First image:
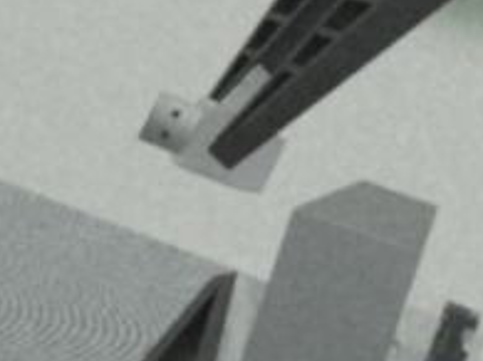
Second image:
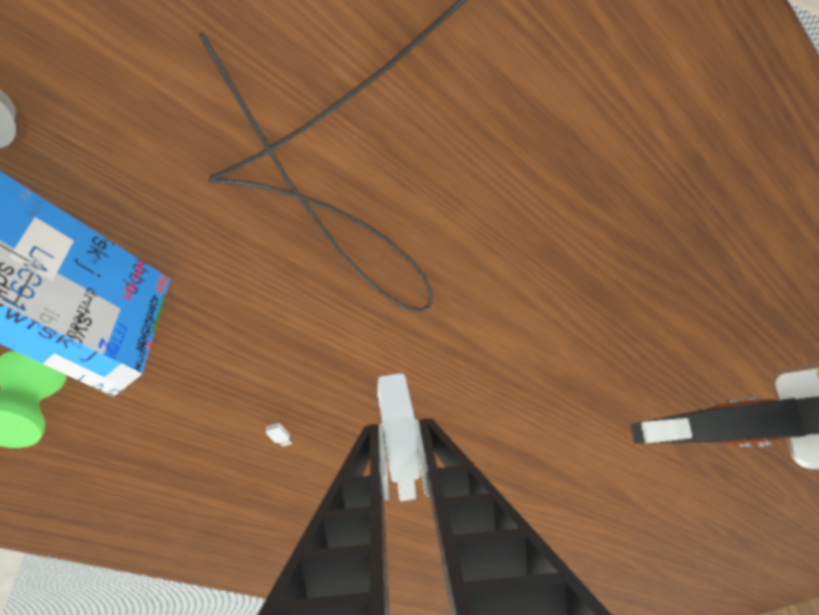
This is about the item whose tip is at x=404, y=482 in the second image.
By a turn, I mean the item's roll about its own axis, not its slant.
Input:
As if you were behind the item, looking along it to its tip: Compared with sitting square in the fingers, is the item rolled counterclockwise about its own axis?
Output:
yes
